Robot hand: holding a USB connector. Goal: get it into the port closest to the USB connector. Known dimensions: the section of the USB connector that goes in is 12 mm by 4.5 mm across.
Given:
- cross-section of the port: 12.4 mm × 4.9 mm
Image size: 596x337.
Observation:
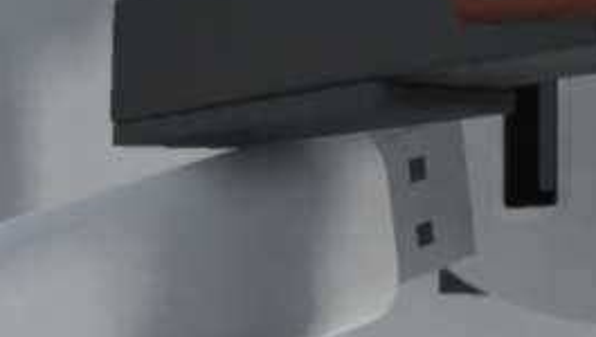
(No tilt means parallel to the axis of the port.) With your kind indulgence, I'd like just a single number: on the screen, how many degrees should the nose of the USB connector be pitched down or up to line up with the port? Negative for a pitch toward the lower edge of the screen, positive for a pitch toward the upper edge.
-8°
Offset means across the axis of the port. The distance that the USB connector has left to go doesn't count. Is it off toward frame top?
No
